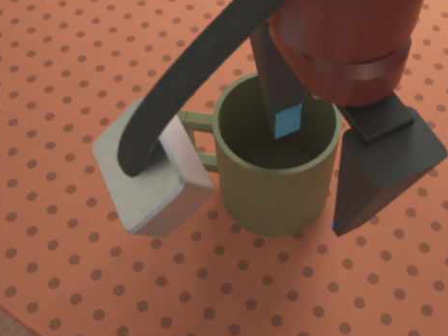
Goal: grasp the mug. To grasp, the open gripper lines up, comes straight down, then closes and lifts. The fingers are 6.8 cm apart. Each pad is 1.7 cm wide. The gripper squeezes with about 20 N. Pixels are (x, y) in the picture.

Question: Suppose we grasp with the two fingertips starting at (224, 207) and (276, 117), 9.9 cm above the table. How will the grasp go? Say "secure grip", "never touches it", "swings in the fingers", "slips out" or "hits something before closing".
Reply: never touches it
